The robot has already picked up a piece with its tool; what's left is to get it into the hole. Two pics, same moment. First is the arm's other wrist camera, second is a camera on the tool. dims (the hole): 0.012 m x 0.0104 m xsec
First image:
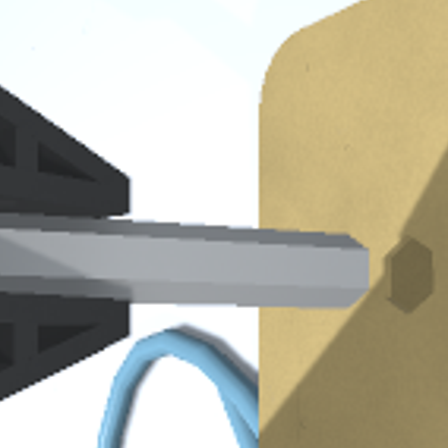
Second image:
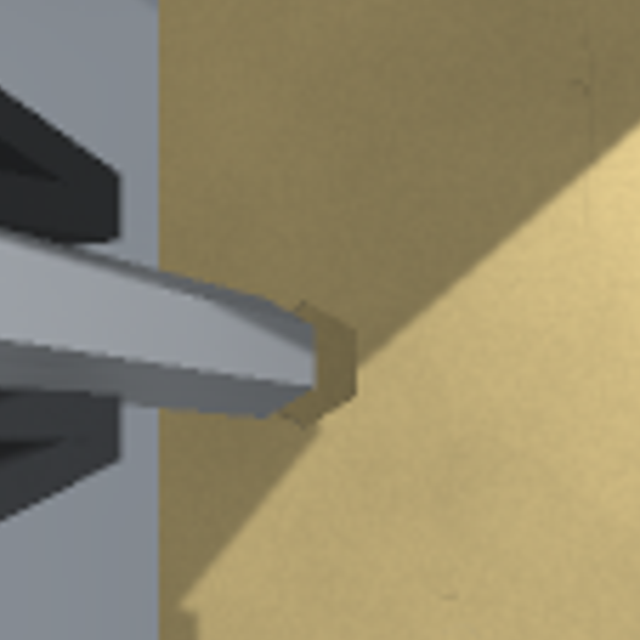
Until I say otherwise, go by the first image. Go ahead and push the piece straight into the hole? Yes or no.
Yes. It's lined up and straight, so push it straight in.
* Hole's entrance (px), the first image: [407, 274]
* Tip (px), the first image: [347, 271]
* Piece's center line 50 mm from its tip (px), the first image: [16, 256]
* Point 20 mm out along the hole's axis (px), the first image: [295, 269]
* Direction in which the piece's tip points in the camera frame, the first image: [0.90, 0.01, 0.44]
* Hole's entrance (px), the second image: [304, 364]
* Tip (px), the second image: [264, 358]
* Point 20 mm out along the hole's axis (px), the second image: [226, 350]
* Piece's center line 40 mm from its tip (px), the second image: [63, 321]
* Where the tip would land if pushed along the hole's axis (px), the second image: [305, 365]
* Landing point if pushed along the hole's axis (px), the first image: [407, 274]
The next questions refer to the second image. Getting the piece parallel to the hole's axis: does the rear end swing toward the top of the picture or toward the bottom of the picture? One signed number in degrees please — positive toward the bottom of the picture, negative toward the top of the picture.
0
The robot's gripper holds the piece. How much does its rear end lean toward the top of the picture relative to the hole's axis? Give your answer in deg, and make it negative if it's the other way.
0
